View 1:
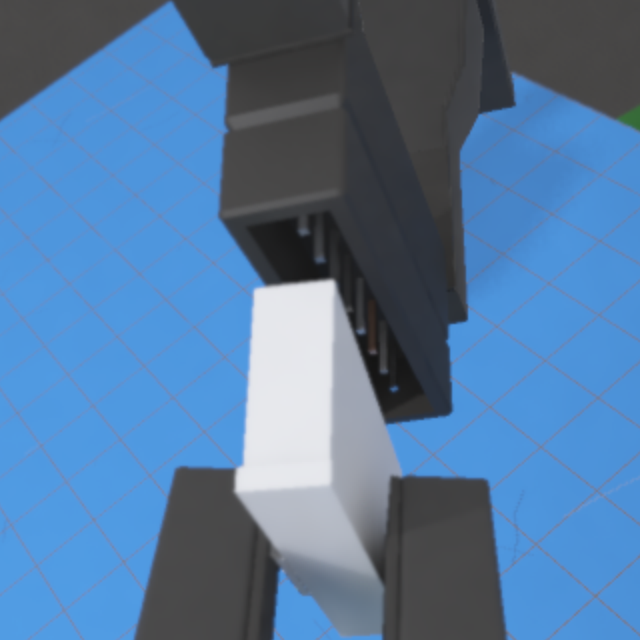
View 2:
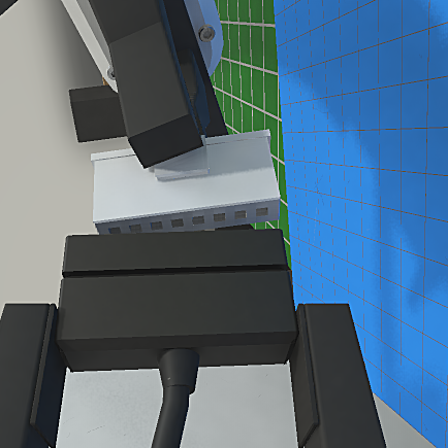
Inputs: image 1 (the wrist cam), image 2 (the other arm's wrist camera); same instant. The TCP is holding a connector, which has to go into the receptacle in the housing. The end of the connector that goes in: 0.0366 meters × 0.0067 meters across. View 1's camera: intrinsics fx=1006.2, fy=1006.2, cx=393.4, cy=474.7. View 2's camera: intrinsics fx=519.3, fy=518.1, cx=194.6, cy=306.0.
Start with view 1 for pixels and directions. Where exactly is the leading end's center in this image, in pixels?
(340, 392)
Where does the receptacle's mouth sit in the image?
(355, 333)
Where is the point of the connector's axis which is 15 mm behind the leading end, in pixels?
(337, 533)
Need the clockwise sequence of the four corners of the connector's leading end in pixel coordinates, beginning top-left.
(254, 286), (333, 277), (401, 469), (344, 474)
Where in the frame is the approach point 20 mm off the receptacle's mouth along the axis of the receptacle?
(355, 525)
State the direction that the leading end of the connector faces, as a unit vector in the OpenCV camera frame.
[-0.01, -0.90, 0.43]
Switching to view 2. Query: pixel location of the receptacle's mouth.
(175, 248)
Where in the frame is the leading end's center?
(187, 221)
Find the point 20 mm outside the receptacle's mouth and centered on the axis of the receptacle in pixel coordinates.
(173, 175)
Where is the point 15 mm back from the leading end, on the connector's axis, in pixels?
(182, 167)
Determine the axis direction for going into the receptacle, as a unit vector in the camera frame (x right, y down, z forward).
[0.04, 0.85, -0.52]
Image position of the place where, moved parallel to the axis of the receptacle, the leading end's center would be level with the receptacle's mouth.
(188, 240)
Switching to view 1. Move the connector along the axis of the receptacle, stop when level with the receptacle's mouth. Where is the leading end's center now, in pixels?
(340, 351)
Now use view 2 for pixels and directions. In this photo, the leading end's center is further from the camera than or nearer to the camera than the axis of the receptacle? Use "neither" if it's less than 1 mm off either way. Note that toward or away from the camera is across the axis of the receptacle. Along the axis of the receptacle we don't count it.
nearer
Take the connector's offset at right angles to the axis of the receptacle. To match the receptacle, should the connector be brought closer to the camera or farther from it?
Farther
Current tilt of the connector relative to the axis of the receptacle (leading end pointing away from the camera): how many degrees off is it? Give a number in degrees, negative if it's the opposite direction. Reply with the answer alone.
0
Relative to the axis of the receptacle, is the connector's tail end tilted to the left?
yes
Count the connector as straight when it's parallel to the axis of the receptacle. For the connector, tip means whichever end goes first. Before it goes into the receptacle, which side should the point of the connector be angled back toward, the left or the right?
It should be angled back toward the left.
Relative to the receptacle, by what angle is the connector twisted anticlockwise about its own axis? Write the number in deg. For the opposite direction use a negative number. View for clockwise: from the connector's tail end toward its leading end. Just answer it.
-6
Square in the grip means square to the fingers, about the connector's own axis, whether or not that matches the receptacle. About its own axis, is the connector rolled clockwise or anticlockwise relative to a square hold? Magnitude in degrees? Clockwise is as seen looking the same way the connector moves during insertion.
anticlockwise, 12°
